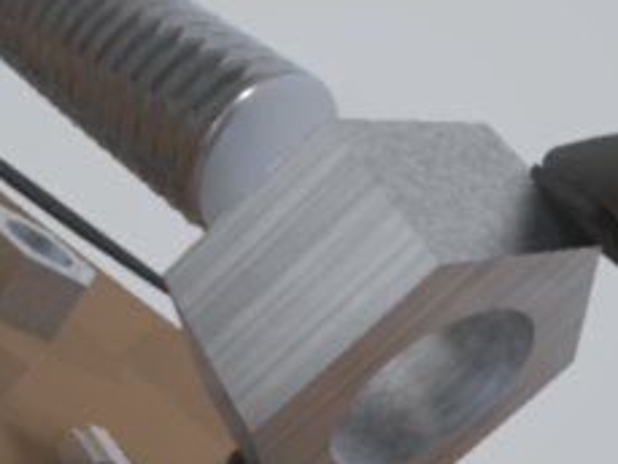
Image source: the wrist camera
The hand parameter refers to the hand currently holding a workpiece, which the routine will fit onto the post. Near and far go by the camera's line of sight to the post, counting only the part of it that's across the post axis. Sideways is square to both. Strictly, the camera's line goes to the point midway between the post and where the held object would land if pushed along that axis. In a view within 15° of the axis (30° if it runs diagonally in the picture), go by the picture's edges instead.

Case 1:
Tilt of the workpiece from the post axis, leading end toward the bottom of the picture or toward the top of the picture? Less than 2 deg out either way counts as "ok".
Up
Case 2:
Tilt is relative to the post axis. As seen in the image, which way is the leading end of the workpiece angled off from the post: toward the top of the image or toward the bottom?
top
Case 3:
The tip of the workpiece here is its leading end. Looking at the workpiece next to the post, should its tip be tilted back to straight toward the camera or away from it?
Its tip should be tilted back toward the camera.
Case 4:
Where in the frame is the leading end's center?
(338, 257)
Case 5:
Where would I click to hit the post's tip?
(272, 164)
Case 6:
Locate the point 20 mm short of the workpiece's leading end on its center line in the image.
(434, 391)
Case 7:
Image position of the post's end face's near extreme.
(226, 127)
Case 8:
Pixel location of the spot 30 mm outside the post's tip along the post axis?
(460, 300)
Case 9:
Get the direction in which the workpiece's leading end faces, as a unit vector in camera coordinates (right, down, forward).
[-0.49, -0.65, 0.58]
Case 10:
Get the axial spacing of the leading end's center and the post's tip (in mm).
14.7 mm
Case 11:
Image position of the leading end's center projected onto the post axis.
(358, 226)
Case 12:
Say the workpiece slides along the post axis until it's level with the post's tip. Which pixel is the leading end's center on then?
(254, 193)
